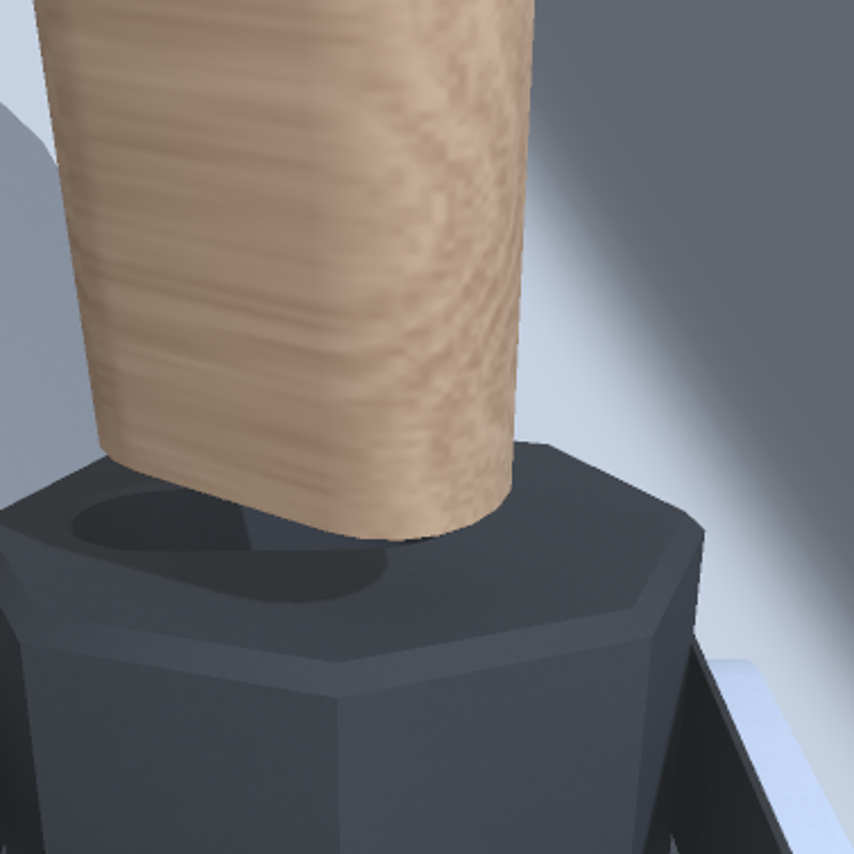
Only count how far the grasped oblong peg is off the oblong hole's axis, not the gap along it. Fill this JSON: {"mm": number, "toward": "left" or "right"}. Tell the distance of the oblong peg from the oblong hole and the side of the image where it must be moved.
{"mm": 2.9, "toward": "left"}
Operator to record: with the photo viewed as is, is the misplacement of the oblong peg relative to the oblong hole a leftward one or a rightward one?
Rightward
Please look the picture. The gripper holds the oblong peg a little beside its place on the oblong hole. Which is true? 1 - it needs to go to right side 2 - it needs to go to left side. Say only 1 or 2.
2
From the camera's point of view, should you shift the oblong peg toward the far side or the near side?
The far side
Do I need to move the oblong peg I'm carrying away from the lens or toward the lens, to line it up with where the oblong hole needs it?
I need to move it away from the lens.
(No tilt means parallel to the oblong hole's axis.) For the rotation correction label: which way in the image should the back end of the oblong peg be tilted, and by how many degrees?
Right, 2°
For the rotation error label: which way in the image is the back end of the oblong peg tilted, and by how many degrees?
Left, 2°
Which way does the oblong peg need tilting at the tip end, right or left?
Left
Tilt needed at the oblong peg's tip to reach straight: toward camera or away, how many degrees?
Toward, 11°
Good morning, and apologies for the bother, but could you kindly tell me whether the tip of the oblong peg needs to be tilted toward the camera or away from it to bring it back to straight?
Toward
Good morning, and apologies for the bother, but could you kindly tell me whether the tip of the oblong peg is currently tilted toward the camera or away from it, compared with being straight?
Away
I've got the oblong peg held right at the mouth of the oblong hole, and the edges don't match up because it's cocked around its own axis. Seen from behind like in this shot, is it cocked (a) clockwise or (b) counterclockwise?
a
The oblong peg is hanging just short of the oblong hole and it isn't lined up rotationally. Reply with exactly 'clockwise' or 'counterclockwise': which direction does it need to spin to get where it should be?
counterclockwise
